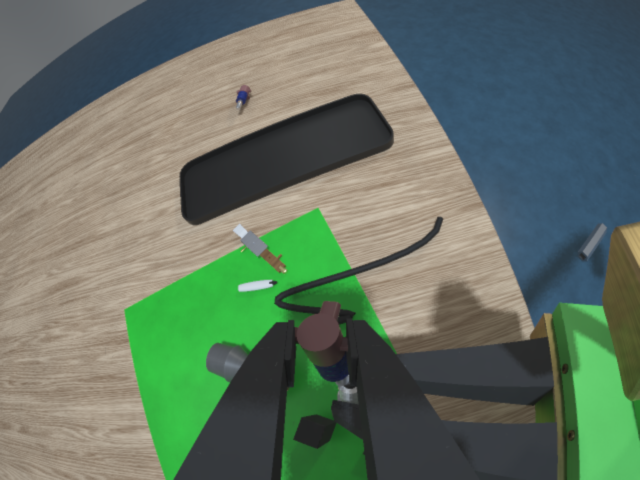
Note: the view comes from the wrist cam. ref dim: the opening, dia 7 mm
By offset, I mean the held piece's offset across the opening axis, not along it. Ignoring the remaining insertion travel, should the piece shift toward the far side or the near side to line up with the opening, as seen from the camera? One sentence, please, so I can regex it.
It should shift toward the near side.

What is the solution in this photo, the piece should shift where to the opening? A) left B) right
B

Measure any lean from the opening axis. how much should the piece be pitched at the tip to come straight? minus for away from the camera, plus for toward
+2°

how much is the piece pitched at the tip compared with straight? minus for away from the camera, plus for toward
-2°

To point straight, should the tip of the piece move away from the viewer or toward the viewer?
toward

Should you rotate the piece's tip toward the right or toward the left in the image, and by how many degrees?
Toward the left, 7°

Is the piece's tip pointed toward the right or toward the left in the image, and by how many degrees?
Toward the right, 7°

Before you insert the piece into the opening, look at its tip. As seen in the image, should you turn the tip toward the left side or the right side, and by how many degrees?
The left side, 7 degrees
